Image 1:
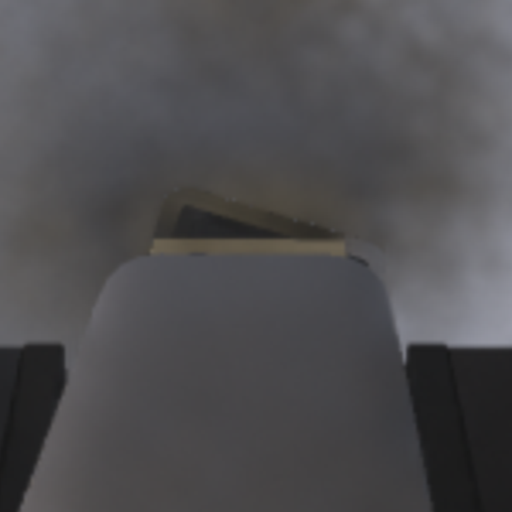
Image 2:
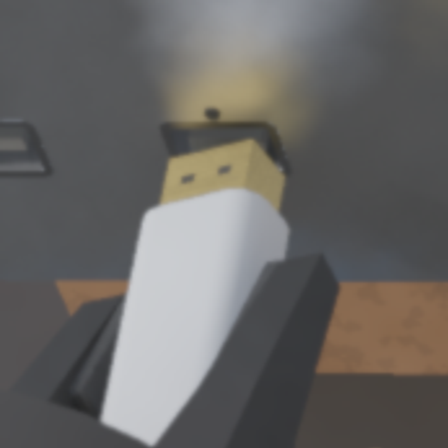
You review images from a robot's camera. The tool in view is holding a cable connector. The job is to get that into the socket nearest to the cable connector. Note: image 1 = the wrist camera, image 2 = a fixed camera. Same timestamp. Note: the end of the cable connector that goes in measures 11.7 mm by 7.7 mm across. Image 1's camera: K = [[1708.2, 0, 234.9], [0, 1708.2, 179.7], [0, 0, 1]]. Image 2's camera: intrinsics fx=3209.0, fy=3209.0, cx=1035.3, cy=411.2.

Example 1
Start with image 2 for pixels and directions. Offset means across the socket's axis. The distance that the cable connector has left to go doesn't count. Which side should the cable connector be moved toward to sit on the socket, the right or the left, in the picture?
left

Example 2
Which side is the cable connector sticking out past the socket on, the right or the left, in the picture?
right

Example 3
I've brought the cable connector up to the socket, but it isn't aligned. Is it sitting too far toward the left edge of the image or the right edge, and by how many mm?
The right edge, 0.7 mm

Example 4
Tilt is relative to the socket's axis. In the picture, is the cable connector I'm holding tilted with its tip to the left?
Yes

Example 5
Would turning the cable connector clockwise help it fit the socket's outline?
Yes.

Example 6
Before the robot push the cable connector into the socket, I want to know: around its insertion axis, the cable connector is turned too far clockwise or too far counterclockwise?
Too far counterclockwise
